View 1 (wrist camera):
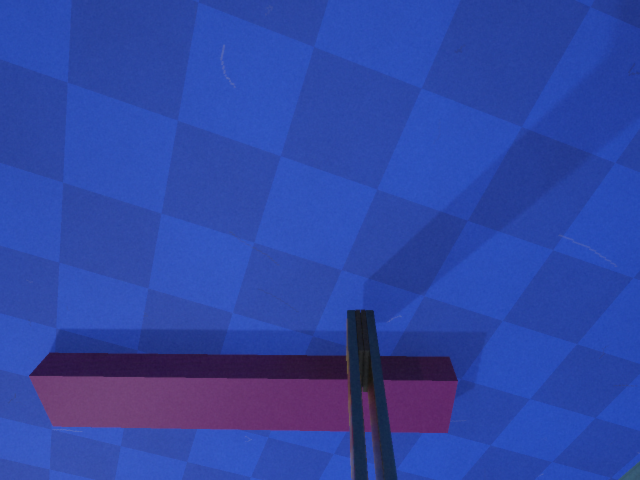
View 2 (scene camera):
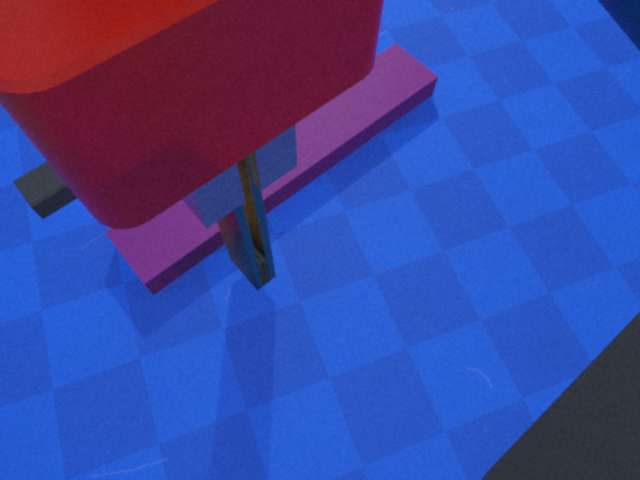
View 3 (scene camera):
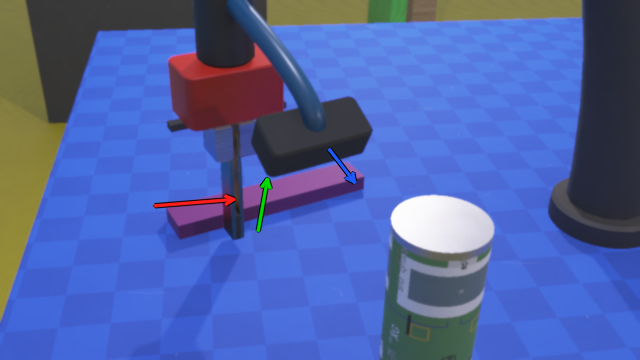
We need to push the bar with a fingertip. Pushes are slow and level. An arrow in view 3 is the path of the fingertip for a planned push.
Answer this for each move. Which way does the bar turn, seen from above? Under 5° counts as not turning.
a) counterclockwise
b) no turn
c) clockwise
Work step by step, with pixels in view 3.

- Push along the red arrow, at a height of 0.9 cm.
Center of mass: [269, 197]
Path: [155, 205] to [233, 199]
Looking along the push, its line passes 0.2 cm right of the center of mass.
The fingertip meets that side 72° from head-on, so it slides along it, and the force ends up right of the center of mass.
That turns it counterclockwise.
Answer: a
